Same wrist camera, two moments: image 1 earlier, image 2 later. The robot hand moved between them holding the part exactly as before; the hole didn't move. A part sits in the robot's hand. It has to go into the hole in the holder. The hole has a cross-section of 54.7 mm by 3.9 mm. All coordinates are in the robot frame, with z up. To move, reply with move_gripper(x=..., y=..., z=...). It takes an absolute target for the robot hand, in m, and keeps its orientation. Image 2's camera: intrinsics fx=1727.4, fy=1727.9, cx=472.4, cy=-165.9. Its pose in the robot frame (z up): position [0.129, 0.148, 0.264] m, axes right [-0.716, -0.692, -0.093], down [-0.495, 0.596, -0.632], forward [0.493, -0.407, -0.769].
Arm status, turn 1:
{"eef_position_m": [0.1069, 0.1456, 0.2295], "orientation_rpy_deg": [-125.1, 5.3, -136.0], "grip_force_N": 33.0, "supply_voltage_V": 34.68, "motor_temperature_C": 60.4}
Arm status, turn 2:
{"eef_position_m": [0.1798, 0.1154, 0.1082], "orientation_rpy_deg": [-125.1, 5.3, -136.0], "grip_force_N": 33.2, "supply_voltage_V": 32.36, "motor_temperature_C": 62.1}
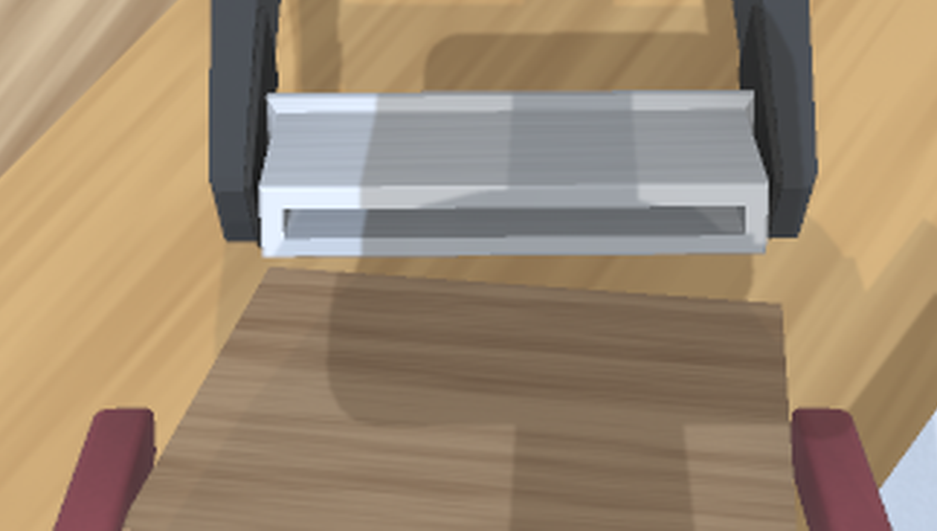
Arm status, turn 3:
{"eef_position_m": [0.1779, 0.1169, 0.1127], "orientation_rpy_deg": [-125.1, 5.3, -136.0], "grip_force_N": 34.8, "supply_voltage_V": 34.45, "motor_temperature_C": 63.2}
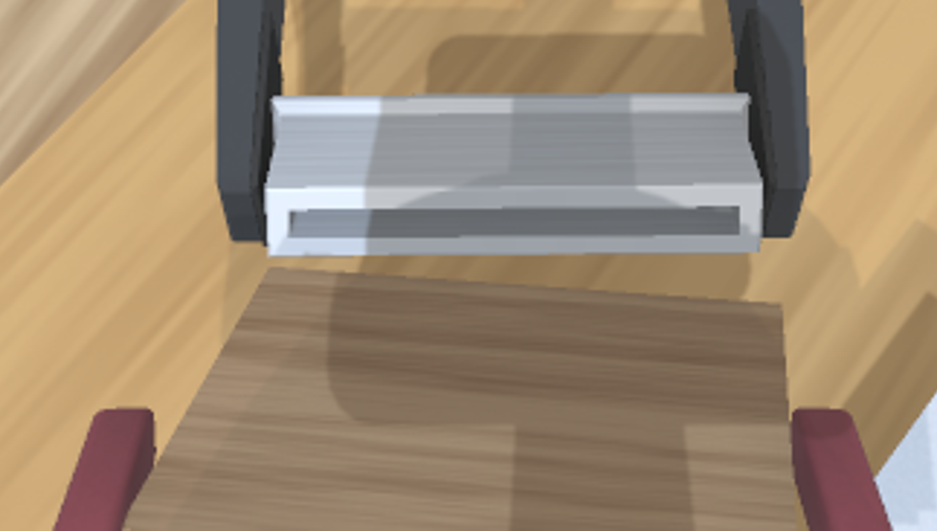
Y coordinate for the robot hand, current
0.1169
